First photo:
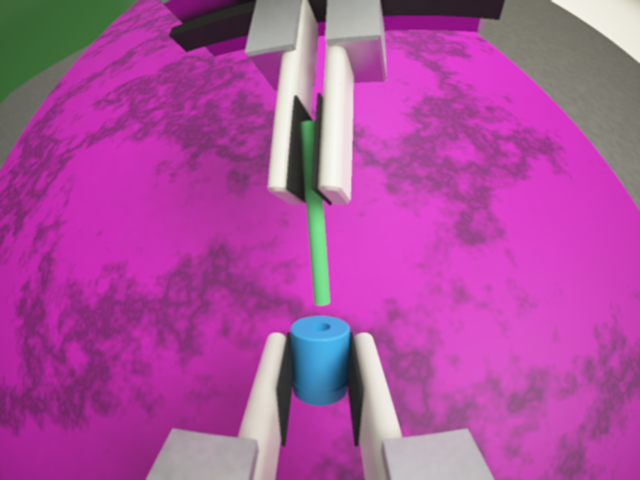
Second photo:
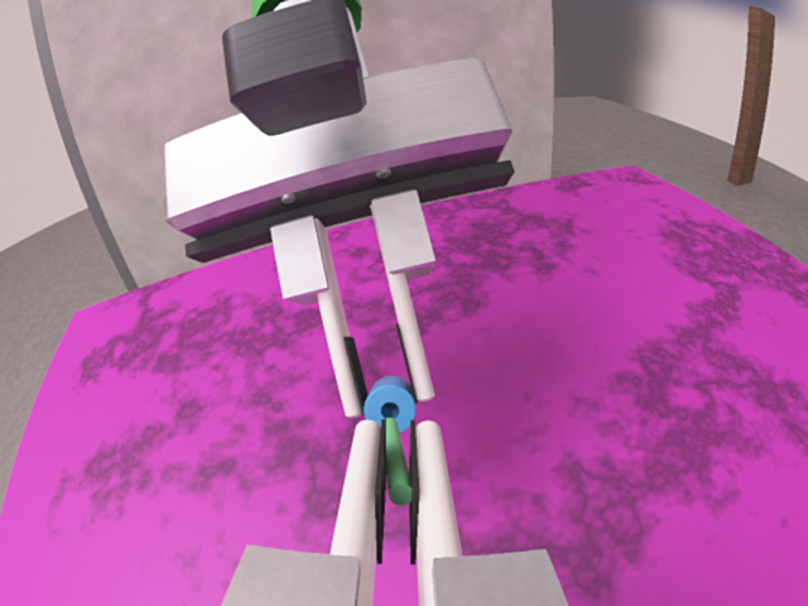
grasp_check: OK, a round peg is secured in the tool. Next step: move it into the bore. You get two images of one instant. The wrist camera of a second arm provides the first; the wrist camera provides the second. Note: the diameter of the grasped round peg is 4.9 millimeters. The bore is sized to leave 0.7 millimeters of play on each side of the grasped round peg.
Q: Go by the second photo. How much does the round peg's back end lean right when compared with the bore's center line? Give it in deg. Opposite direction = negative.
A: 4

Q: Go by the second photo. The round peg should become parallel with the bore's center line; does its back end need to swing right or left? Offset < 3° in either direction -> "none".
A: Left

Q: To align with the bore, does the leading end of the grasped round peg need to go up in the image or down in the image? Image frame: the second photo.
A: Up

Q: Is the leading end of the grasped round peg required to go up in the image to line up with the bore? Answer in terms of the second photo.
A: Yes

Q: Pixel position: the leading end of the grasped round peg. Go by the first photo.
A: [321, 302]

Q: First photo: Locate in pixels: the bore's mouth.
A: [320, 326]

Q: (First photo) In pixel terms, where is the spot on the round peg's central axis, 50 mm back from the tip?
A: [309, 133]

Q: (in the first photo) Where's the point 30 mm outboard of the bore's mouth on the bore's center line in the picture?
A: [320, 225]

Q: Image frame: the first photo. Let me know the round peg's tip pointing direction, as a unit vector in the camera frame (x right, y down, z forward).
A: [0.07, 0.99, 0.13]

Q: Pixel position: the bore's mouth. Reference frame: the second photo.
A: [390, 410]

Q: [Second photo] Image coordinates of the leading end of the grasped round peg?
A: [390, 425]

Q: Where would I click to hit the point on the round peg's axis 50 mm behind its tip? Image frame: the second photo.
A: [400, 488]

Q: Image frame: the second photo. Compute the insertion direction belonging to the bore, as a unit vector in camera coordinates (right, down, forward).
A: [0.00, 0.04, 1.00]

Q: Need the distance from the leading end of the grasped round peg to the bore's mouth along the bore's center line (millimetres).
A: 6.5 mm

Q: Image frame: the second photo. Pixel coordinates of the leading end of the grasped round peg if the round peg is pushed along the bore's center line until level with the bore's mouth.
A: [390, 420]

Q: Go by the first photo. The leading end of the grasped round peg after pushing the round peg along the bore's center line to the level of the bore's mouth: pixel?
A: [321, 322]

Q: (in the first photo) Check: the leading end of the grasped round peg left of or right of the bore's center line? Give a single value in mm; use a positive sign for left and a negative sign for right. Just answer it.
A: -0.5
